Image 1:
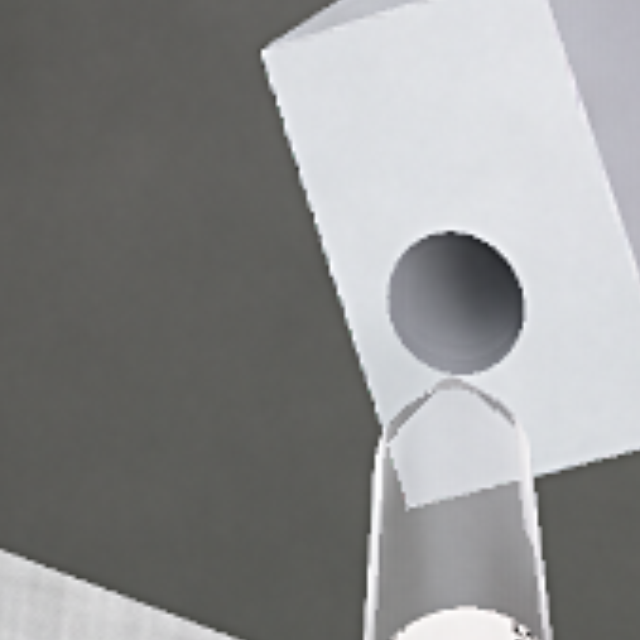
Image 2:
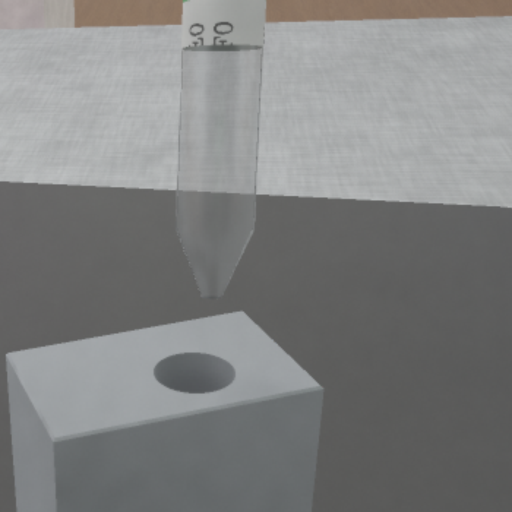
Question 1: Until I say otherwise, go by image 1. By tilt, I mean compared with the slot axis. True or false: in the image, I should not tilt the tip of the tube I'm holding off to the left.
True

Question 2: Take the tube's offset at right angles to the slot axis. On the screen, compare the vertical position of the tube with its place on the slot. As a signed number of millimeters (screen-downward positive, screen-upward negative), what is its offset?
+3.5 mm

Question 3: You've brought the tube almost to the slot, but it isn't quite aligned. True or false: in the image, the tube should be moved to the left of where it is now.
True

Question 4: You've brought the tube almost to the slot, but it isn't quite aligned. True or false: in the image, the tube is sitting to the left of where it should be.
False

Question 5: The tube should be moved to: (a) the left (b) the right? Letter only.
a

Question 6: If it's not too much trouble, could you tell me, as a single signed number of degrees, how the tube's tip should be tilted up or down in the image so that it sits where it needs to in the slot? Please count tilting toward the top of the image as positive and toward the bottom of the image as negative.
-2°

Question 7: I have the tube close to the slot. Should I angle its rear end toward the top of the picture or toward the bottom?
Top

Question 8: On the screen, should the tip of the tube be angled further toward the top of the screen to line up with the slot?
No
